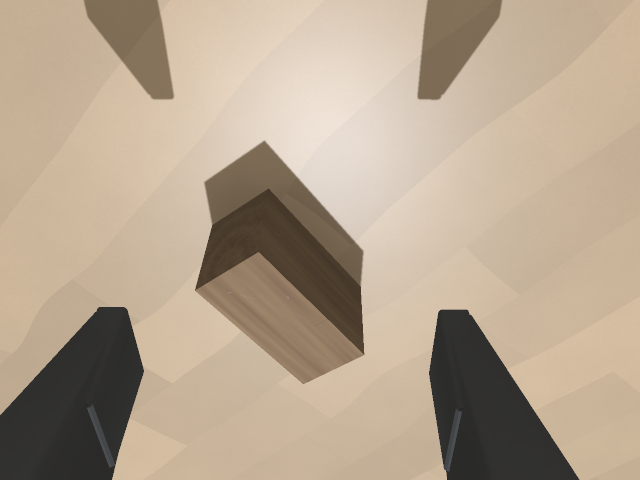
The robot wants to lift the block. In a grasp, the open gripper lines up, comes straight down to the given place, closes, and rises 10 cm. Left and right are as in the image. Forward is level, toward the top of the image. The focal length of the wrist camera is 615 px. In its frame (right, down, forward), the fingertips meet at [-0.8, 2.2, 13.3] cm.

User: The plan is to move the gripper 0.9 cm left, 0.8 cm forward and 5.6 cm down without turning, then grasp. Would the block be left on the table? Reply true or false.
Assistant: true
